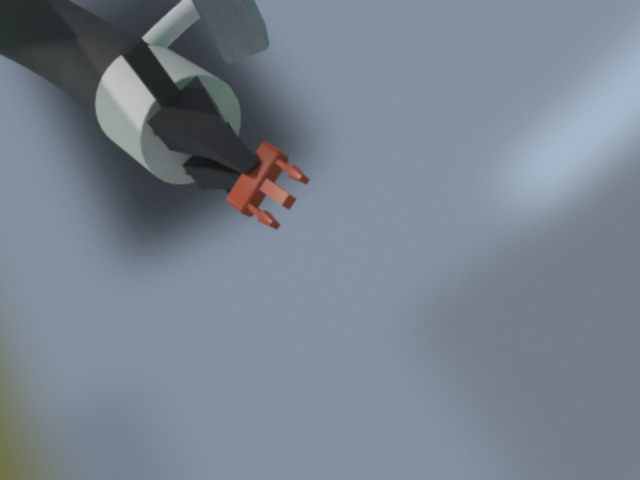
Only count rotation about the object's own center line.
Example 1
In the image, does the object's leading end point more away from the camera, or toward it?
toward

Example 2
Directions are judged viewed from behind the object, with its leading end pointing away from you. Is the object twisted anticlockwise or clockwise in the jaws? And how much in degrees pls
clockwise, 19°
